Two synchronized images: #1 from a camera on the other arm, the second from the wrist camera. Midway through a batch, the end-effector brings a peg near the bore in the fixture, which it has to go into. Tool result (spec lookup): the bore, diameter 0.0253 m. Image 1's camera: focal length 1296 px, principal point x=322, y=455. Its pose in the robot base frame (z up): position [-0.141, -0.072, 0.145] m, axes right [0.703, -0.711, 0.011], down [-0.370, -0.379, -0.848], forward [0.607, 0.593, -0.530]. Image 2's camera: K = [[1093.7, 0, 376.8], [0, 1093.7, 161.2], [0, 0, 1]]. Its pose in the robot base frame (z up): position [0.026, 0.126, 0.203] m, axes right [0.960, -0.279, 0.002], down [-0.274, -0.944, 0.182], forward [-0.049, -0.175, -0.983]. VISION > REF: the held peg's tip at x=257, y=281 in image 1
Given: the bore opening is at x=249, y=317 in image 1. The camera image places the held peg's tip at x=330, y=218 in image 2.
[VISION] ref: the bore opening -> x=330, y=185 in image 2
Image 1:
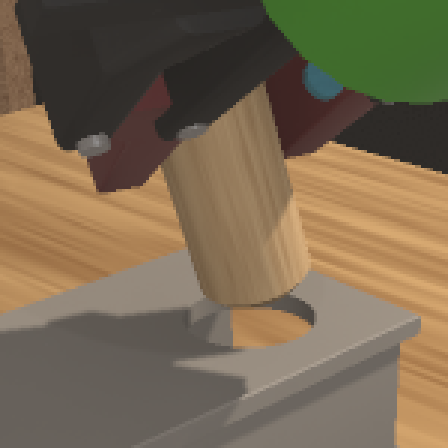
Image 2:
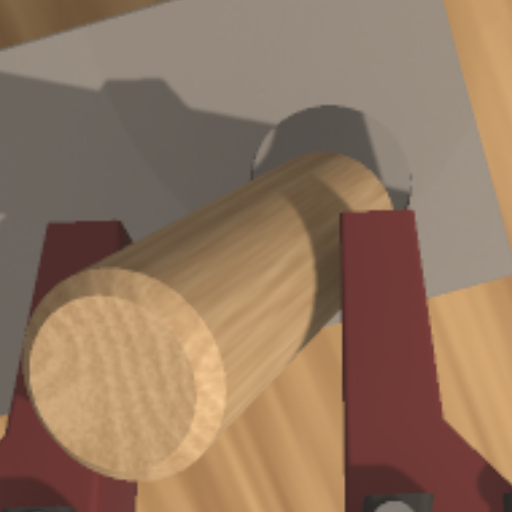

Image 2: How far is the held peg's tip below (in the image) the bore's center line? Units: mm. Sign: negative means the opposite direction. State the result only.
3.2

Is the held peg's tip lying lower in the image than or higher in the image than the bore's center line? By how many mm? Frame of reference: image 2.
lower, 3.2 mm

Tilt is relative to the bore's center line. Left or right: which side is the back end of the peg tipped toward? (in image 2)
Left

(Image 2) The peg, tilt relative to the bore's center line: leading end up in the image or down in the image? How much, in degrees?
0 degrees
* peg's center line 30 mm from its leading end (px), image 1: x=214, y=135
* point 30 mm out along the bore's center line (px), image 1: x=246, y=164
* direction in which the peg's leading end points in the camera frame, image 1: [0.22, 0.75, 0.62]
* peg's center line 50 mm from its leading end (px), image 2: x=188, y=325
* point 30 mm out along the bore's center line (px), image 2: x=321, y=232
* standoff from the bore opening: 8.5 mm
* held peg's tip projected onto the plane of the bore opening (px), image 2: x=332, y=205
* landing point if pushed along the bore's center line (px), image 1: x=258, y=323

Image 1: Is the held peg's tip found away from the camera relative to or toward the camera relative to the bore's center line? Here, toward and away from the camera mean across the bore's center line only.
toward

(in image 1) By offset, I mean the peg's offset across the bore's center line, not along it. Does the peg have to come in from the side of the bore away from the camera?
No
